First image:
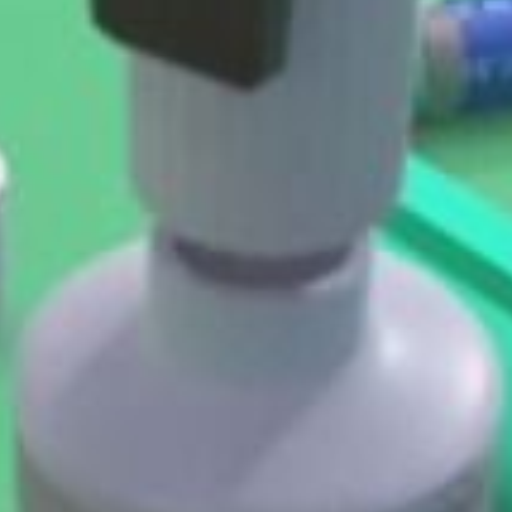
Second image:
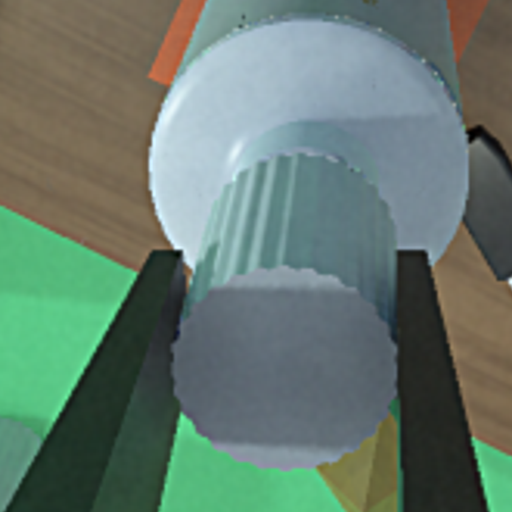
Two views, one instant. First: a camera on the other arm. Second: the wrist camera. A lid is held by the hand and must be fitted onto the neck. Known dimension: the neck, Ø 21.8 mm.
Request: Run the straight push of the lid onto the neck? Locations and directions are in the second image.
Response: Yes. It's lined up and straight, so push it straight on.
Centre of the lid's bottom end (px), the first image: [265, 176]
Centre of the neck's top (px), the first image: [261, 235]
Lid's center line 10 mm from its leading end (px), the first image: [269, 83]
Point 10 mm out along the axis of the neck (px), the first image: [264, 145]
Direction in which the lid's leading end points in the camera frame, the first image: [0.00, 0.84, 0.54]
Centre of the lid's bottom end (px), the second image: [300, 242]
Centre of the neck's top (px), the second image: [303, 221]
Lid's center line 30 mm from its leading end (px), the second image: [285, 367]
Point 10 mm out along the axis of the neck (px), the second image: [299, 255]
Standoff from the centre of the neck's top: 6.7 mm
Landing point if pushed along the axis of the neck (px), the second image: [303, 219]
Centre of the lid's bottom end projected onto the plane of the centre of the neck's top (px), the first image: [263, 236]
